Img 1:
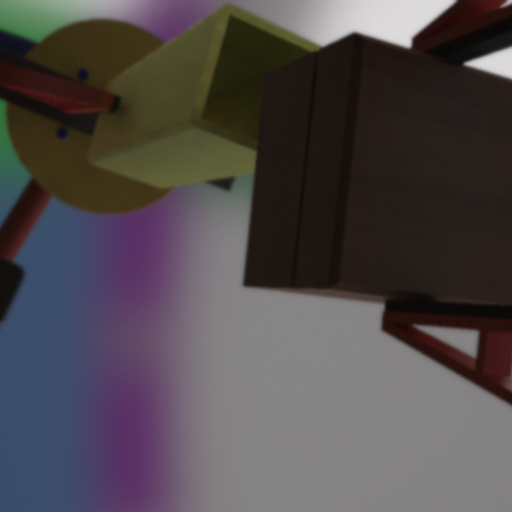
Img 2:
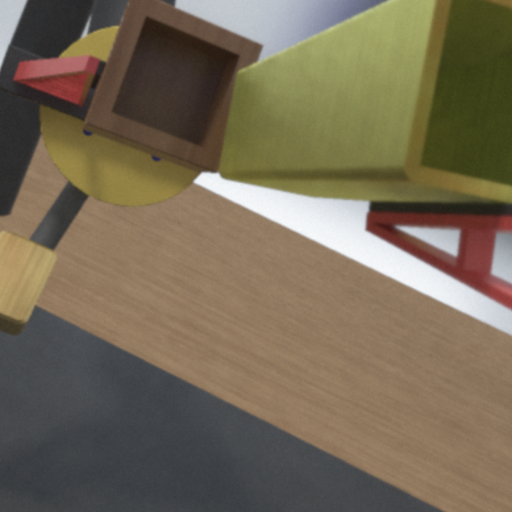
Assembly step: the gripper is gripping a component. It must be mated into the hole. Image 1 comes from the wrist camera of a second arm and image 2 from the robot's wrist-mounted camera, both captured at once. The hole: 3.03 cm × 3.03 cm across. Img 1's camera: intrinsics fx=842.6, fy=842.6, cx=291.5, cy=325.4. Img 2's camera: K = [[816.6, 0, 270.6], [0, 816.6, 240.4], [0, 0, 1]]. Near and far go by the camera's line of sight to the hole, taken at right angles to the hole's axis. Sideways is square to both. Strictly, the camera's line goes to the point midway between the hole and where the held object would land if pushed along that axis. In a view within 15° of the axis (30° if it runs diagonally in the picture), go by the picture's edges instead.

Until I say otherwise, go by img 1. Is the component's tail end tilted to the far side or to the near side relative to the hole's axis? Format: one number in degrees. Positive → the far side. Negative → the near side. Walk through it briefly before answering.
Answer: Tip at (263, 86)
50 mm back along its center line: (193, 114)
If it were straight, that would be at (188, 120)
The difference has a component of 6.8 px to the far side
At about 3.18 px/mm, that's 6.8 / 3.18 = 2.1 mm
Its tail end leans asin(2.1 / 50) = 2° that way, so its tip points to the near side
So: 2
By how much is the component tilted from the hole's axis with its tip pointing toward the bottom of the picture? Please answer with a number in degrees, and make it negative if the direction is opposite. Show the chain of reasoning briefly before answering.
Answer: Tip at (263, 86)
50 mm back along its center line: (193, 114)
If it were straight, that would be at (188, 120)
The difference has a component of 5.2 px toward the top of the picture
At about 3.57 px/mm, that's 5.2 / 3.57 = 1.5 mm
Its tail end leans asin(1.5 / 50) = 2° that way, so its tip points toward the bottom of the picture
So: 2
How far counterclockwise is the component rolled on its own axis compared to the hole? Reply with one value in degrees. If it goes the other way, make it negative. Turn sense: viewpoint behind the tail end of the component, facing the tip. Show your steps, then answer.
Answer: Across its tip, its midline runs from (246, 147) to (279, 26)
Matched to the hole, that would run from (255, 150) to (270, 23)
So it's rolled about 9° counterclockwise
So: 9
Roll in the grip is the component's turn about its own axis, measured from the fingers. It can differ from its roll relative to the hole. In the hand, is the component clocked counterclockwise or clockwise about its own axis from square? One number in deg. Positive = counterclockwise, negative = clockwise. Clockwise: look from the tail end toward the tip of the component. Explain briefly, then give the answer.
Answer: Across its tip, its midline runs from (246, 147) to (279, 26)
Square in the fingers, that would run from (243, 146) to (282, 27)
So it's rolled about 3° clockwise
So: -3
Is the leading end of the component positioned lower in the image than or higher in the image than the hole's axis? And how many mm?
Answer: 28.2 mm higher
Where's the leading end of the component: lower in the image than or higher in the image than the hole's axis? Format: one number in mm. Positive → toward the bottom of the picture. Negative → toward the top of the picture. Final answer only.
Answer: -28.2
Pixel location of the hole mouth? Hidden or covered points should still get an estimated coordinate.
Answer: (343, 198)
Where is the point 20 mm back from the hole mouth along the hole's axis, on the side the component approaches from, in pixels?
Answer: (298, 205)
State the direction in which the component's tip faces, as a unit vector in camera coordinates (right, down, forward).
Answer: [0.44, 0.10, -0.90]
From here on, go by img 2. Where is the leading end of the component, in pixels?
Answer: (279, 134)
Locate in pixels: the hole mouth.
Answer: (176, 83)
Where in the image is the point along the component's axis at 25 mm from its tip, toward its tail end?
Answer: (311, 129)
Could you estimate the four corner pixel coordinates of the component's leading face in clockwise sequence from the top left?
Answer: (237, 67), (339, 93), (319, 199), (217, 178)
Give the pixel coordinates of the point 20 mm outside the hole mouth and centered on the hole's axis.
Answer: (187, 75)
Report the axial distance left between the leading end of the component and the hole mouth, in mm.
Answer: 30.6
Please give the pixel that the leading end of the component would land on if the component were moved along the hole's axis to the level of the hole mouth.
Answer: (253, 139)
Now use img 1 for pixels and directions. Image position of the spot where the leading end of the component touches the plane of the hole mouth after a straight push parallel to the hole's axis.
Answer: (327, 57)
